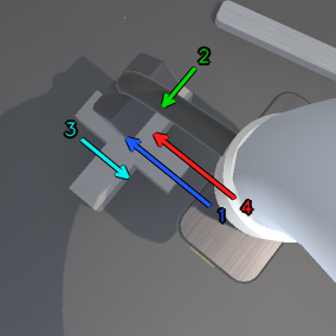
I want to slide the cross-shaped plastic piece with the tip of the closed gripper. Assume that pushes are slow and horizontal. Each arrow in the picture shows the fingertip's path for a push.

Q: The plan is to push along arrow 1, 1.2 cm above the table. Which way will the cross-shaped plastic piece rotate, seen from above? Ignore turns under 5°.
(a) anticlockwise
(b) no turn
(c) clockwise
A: b
